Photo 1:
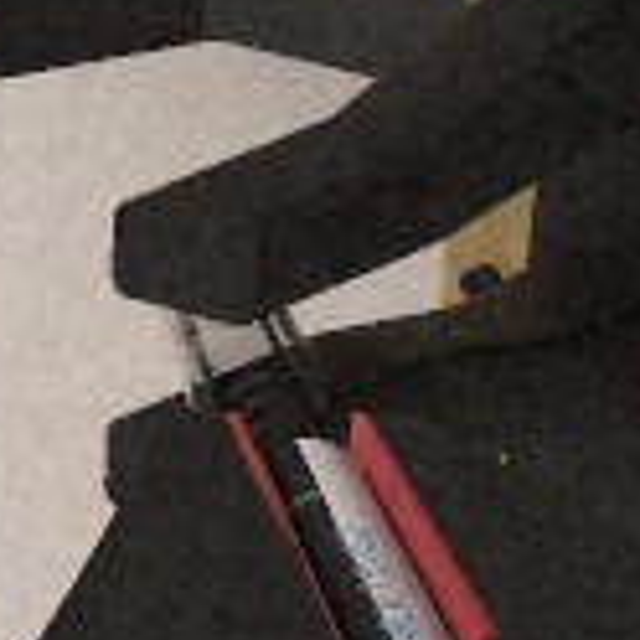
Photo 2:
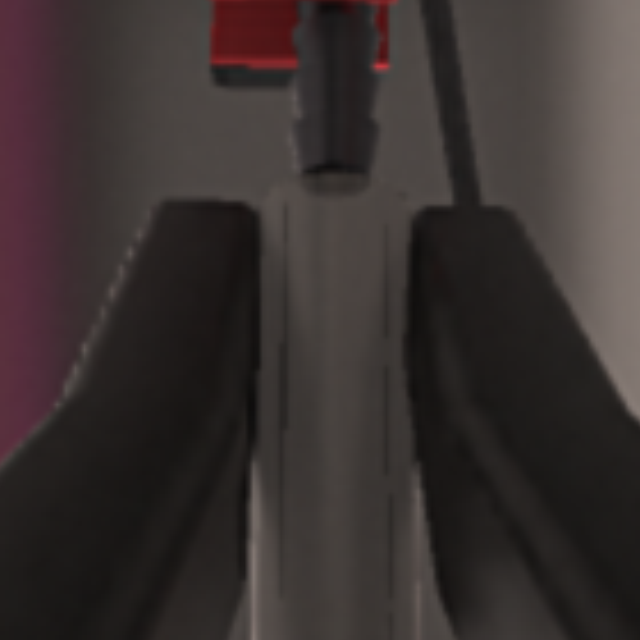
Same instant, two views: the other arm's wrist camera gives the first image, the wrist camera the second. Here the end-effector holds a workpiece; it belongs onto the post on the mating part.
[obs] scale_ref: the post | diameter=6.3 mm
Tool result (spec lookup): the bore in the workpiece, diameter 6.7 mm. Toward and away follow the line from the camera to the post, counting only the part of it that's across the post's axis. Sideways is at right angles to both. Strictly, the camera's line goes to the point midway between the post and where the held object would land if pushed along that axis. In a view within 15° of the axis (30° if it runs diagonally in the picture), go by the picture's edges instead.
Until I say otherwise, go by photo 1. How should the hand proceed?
It's lined up and straight, so slide it straight on.
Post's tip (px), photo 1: (261, 402)
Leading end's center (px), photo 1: (257, 392)
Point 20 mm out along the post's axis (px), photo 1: (221, 316)
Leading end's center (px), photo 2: (334, 206)
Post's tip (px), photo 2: (334, 180)
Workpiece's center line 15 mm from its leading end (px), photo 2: (334, 418)
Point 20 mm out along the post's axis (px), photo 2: (333, 464)
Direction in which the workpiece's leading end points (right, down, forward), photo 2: [-0.02, -0.91, 0.41]
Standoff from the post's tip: 1.9 mm
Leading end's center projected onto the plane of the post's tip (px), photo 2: (334, 181)
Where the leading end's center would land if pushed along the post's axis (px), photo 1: (261, 402)
